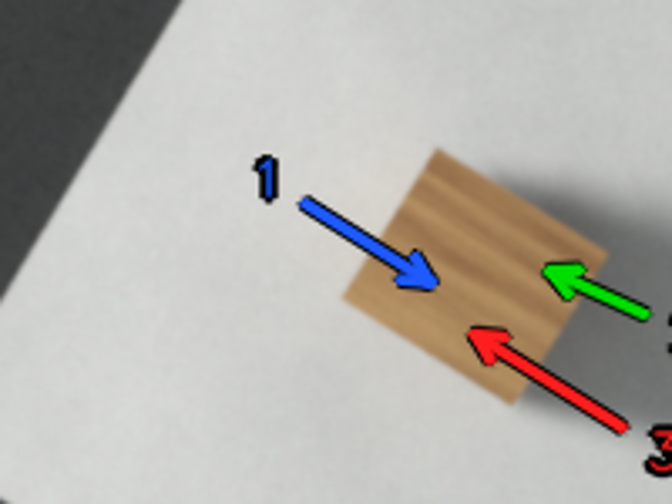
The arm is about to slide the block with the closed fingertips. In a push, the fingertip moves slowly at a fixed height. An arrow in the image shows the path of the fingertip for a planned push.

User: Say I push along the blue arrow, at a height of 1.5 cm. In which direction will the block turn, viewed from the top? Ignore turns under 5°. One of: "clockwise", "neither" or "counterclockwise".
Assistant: counterclockwise

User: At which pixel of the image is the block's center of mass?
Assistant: [475, 280]

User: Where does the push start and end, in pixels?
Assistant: From [305, 203] to [430, 282]
